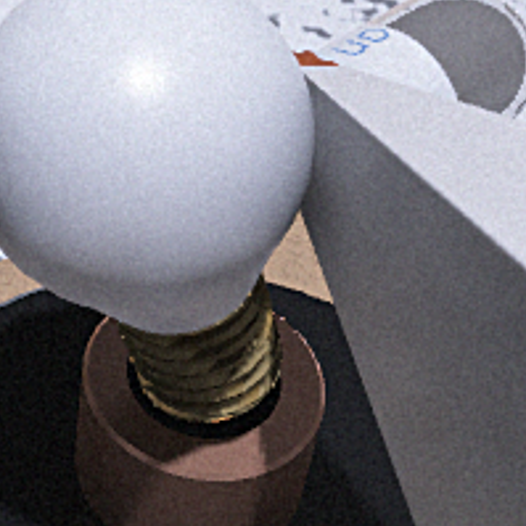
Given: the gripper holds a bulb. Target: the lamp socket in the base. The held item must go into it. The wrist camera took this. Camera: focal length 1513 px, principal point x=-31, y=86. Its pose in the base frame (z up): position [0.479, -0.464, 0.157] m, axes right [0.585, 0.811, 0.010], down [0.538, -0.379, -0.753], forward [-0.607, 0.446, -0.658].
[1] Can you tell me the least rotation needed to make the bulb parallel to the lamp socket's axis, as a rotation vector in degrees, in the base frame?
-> [-15, 10, 0]

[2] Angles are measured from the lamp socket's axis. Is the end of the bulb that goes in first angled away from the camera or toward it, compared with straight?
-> away

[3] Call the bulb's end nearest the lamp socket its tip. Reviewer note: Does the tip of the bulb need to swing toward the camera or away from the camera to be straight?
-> The tip needs to swing 6° toward the camera.

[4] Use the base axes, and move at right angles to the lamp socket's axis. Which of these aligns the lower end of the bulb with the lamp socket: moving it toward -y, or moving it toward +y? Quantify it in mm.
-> +y, 1 mm

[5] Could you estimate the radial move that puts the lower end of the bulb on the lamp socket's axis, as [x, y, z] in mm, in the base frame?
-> [-1.5, 1.2, 0.0]

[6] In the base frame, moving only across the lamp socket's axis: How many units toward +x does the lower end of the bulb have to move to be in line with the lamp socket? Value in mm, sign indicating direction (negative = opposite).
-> -2

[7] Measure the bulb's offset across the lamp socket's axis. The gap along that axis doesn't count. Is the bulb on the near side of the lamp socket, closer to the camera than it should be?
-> Yes

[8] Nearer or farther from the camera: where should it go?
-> farther

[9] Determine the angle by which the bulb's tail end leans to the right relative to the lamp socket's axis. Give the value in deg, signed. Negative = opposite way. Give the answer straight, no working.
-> -17

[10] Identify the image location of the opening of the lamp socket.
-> x=203, y=375

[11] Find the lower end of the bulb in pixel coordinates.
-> x=210, y=363

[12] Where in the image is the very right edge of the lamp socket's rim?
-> x=280, y=391

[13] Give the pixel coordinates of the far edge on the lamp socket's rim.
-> x=214, y=317

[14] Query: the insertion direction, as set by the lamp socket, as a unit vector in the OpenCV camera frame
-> [-0.01, 0.75, 0.66]

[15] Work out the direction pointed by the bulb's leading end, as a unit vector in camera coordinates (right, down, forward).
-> [0.30, 0.71, 0.64]

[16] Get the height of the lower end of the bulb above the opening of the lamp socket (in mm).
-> 4 mm

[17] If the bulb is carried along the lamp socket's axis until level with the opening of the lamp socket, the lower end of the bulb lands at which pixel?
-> x=205, y=394

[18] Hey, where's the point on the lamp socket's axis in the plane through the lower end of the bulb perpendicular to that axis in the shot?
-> x=209, y=344
